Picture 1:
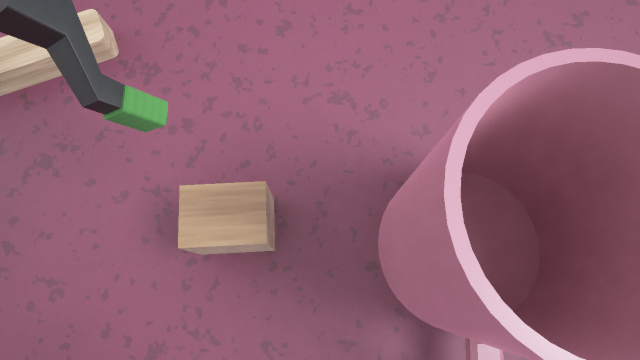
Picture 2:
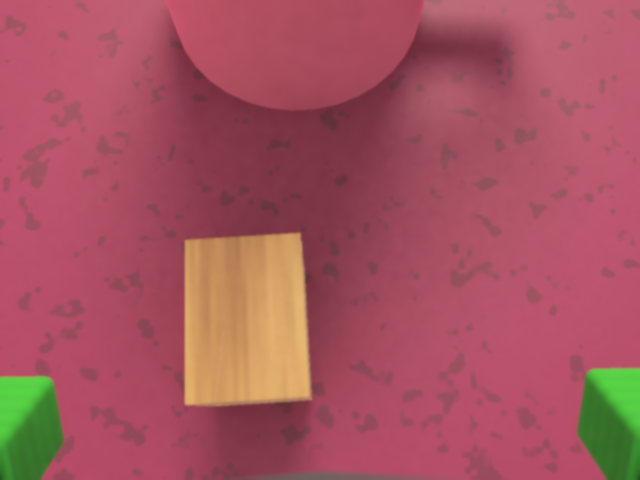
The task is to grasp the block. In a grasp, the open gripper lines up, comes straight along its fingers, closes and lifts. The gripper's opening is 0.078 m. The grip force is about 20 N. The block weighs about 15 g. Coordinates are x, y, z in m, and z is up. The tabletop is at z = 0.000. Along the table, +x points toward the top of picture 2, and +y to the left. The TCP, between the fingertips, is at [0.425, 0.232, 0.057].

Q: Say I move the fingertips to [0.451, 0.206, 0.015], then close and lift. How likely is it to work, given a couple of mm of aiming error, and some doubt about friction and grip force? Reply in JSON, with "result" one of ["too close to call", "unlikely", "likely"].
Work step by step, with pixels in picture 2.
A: Open fingertips: [262, 293] and [599, 289]
Their height above the table: 0.015 m
Way in: a finger hits the block at [246, 373].
Answer: {"result": "unlikely"}

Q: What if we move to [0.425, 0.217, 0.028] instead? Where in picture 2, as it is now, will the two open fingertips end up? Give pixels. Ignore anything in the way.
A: [198, 410] and [592, 405]
